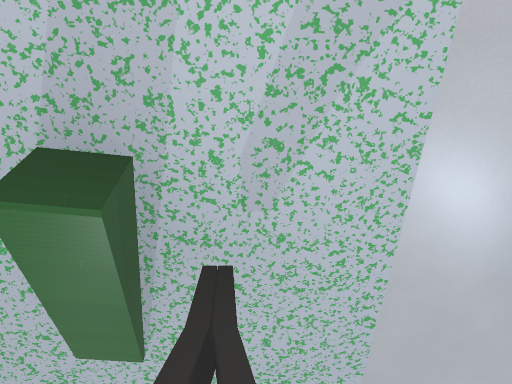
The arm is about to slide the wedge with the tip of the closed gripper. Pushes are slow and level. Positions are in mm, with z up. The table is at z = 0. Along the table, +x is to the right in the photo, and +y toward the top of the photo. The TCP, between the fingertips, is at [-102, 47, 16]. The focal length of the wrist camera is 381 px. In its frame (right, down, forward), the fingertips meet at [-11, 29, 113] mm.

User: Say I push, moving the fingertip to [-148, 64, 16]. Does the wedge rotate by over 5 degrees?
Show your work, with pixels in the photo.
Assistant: The push goes from [219, 289] to [46, 245].
In the photo, it goes mostly left.
The center of mass is at [87, 263]. Projected to the push's height, it's at [78, 279].
The push's line passes above the center of mass.
Pushing left, above the center of mass, turns it counterclockwise.
Answer: Yes.

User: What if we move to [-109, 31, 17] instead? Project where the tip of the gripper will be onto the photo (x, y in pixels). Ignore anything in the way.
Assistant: [199, 327]
